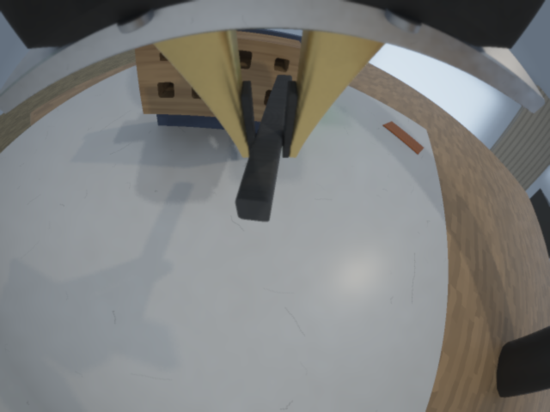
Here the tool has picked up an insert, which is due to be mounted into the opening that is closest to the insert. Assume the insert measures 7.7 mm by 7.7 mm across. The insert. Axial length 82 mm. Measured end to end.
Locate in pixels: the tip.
(284,81)
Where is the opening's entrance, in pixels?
(281,65)
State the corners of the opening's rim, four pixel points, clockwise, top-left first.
(275,57), (290,60), (286,72), (273,70)
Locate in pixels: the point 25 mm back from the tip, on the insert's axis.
(279,100)
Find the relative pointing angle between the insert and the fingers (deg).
69
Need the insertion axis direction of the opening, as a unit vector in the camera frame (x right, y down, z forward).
[-0.02, -0.81, 0.59]
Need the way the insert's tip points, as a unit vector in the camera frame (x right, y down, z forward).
[0.14, -0.78, 0.61]
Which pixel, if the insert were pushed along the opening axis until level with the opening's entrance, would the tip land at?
(281,71)
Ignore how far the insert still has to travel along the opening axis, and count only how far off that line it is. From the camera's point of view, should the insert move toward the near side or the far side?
Toward the near side.
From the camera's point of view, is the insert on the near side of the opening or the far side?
The far side.
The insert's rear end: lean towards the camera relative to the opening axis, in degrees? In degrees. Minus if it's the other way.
4
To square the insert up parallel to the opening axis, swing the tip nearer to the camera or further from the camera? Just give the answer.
nearer
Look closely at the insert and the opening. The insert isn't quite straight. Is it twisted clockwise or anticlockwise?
anticlockwise
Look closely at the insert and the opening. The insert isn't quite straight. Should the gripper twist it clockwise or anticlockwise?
clockwise
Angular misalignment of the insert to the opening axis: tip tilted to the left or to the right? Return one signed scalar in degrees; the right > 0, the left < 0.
9
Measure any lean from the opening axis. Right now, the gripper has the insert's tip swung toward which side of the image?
Right
